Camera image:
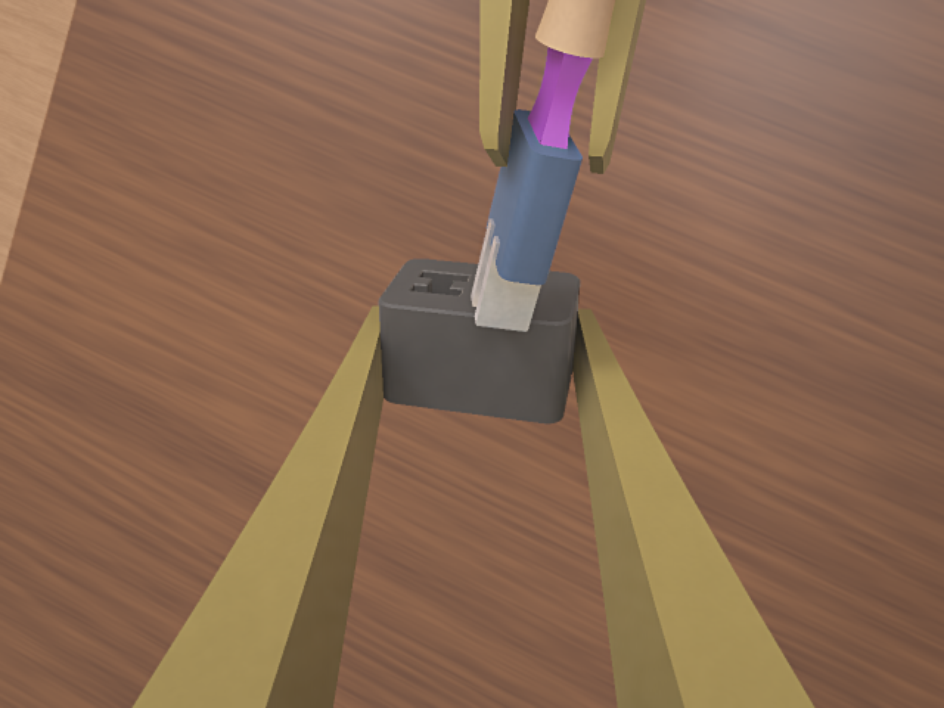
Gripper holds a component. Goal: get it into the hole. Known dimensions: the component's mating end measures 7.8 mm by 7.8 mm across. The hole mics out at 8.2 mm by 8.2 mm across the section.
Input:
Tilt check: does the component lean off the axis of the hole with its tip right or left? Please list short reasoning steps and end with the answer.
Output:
Tip at [498, 315]
30 mm back along its center line: [550, 120]
If it were straight, that would be at [505, 111]
The difference has a component of 44.2 px right
At about 7.68 px/mm, that's 44.2 / 7.68 = 5.8 mm
Its tail end leans asin(5.8 / 30) = 11° that way, so its tip points left
Answer: left
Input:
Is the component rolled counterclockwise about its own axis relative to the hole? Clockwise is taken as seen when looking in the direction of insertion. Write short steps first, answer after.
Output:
Across its tip, its midline runs from [472, 312] to [523, 318]
Matched to the hole, that would run from [473, 308] to [523, 322]
So it's rolled about 18° counterclockwise
Answer: yes
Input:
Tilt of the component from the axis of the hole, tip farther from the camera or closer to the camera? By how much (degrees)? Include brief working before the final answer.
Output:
If it were straight, the component would be seen about 63° from end-on
It's seen about 60° from end-on
Its tail end leans 63 - 60 = 3° closer to the camera, so its tip points farther from the camera
Answer: farther, 3°
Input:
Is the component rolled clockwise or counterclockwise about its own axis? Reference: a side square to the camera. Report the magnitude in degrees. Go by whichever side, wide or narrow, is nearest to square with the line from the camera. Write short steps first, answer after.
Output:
Across its tip, its midline runs from [472, 312] to [523, 318]
Square to the camera, that would run from [472, 308] to [523, 322]
So it's rolled about 15° counterclockwise
Answer: counterclockwise, 15°
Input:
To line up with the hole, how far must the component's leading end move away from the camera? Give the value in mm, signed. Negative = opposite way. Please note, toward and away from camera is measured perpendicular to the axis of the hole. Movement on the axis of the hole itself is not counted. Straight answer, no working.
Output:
14.0
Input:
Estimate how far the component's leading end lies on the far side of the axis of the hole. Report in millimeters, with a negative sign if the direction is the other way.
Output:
-14.0
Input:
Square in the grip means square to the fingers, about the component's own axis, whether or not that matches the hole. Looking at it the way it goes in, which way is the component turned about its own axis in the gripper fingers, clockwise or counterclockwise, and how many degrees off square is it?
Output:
18° counterclockwise
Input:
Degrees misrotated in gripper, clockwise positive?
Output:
-18°
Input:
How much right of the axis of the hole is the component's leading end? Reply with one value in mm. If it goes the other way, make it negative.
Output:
9.1
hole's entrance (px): [440, 282]
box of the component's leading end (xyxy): [471, 299, 525, 332]
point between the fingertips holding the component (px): [545, 161]
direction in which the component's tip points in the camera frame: [-0.20, 0.82, 0.54]
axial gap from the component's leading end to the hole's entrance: 1.1 mm
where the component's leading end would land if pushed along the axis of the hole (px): [497, 322]
